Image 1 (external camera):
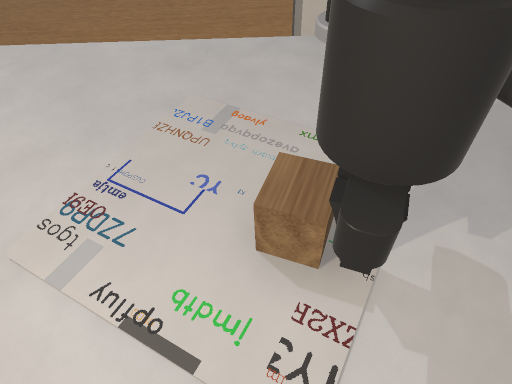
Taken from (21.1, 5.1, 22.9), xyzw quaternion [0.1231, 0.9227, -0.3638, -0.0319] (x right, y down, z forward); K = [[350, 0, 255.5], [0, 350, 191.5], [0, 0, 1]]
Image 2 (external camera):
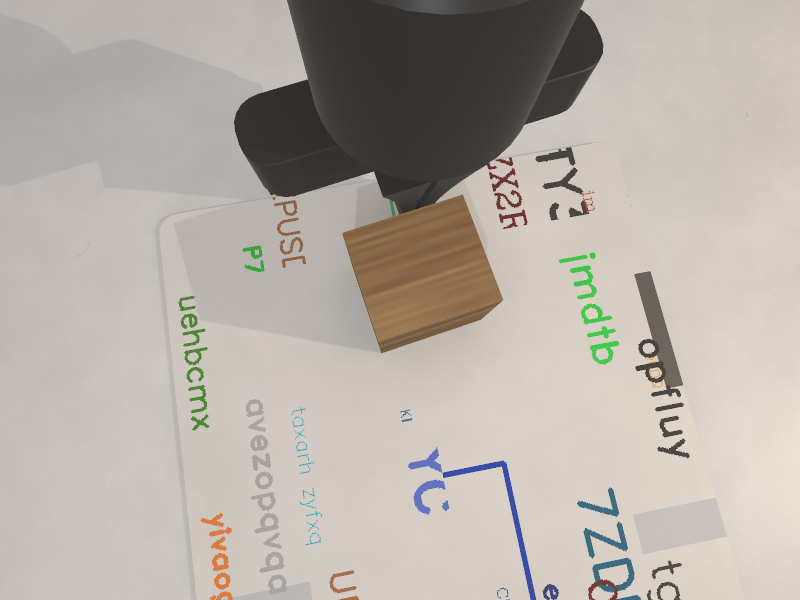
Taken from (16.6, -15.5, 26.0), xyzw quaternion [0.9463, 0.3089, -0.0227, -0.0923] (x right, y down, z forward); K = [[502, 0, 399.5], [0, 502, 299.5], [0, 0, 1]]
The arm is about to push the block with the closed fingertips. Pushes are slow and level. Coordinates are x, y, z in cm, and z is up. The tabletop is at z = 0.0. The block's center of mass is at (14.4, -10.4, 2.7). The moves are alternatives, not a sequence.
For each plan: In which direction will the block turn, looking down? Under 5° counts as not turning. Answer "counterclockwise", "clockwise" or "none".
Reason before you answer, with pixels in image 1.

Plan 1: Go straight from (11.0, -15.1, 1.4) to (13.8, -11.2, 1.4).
Center of mass: (298, 209)
Path: (316, 171) to (301, 211)
The line of the push goes through the center of mass.
That leaves almost no lever to turn it.
Answer: none

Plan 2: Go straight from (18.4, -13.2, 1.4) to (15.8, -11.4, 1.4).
Center of mass: (298, 209)
Path: (238, 205) to (276, 215)
Looking along the push, its line passes 0.1 cm right of the center of mass.
That leaves almost no lever to turn it.
Answer: none

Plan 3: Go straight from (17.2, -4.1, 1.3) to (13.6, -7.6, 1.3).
Center of mass: (298, 209)
Path: (287, 305) to (320, 249)
Looking along the push, its line passes 2.6 cm right of the center of mass.
Pushing on the right turns it counterclockwise.
Answer: counterclockwise
